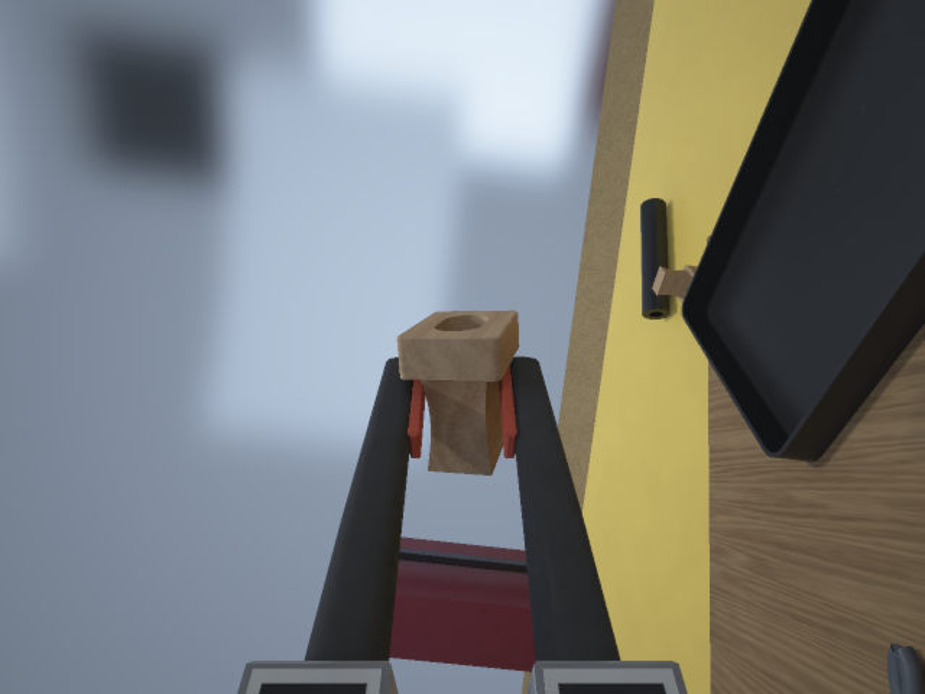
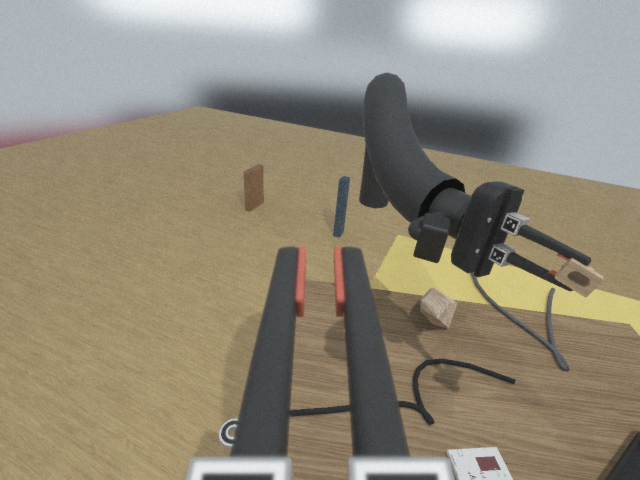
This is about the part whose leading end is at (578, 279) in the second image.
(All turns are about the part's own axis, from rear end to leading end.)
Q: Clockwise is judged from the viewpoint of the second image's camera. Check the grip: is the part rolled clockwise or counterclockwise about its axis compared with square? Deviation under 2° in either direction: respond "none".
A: clockwise
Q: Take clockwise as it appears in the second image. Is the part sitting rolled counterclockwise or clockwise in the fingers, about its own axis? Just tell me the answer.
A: clockwise
